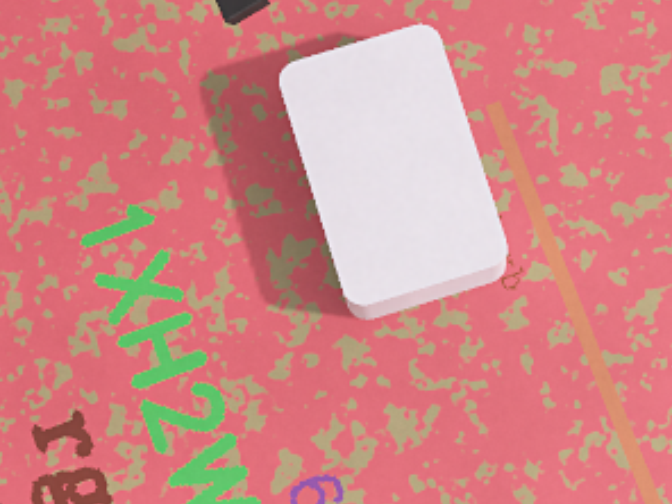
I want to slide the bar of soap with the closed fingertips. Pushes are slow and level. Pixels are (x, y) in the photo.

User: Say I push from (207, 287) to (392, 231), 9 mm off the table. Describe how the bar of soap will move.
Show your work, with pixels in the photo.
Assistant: In the photo, it goes mostly right.
The center of mass is at (393, 172).
The push's line passes below the center of mass.
Pushing right, below the center of mass, turns it counterclockwise.
Answer: It slides, and turns counterclockwise by about 25° (seen from above).
